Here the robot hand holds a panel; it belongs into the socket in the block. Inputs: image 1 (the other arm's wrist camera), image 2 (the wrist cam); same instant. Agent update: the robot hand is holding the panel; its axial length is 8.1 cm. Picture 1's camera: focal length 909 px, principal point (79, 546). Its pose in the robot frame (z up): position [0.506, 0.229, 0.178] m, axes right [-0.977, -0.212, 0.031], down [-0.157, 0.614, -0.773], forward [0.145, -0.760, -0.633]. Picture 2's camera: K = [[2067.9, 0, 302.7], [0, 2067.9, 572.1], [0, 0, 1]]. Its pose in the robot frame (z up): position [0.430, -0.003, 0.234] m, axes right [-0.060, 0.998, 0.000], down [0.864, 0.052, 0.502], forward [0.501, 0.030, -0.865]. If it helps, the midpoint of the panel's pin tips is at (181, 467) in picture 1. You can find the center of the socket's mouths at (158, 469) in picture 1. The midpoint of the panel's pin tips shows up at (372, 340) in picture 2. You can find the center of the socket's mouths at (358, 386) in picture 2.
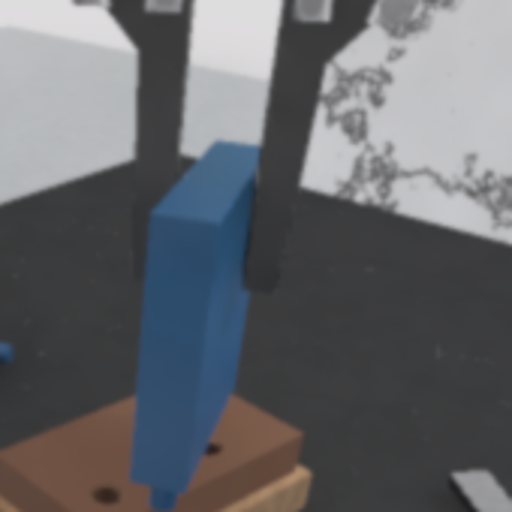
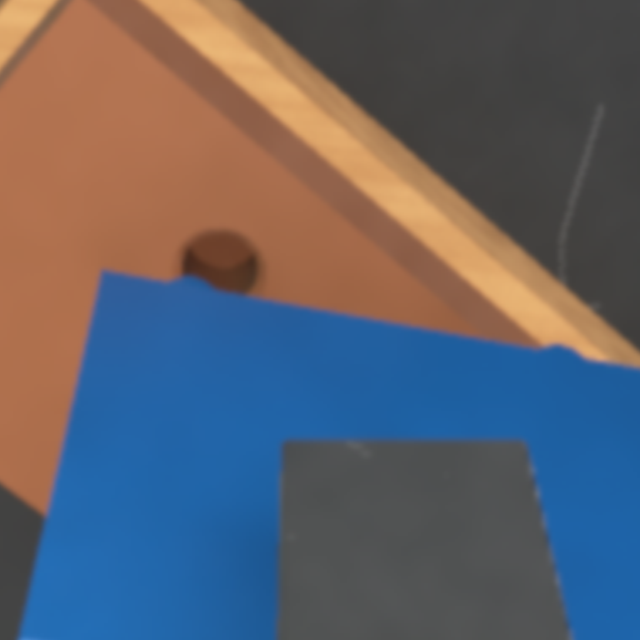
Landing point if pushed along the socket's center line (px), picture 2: (372, 331)
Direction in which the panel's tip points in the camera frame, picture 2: [0.00, -0.50, 0.87]
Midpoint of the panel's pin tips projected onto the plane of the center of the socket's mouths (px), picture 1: (180, 474)
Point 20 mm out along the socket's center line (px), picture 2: (363, 469)

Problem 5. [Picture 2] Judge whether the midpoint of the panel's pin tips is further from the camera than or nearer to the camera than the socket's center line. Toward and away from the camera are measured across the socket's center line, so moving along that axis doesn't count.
Nearer

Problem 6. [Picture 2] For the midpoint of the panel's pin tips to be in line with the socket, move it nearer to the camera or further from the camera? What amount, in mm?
Further, 6.4 mm
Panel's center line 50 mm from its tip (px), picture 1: (201, 303)

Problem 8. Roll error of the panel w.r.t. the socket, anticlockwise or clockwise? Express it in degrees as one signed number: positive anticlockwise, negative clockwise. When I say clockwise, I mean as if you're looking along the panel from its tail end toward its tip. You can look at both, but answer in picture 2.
30

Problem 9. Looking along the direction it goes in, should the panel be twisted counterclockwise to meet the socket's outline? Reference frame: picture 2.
No.

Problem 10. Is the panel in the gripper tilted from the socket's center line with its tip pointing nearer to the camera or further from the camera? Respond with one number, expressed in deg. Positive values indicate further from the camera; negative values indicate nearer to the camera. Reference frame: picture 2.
0
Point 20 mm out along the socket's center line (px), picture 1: (164, 409)

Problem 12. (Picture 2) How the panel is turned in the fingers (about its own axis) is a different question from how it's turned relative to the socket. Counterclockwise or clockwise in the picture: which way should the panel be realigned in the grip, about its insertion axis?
counterclockwise

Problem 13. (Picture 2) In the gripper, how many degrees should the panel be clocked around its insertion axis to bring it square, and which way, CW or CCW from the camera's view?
11° CCW
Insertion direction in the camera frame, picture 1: [-0.03, 0.77, 0.63]
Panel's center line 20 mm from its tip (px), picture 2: (378, 422)
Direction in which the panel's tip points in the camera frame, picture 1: [-0.03, 0.77, 0.63]
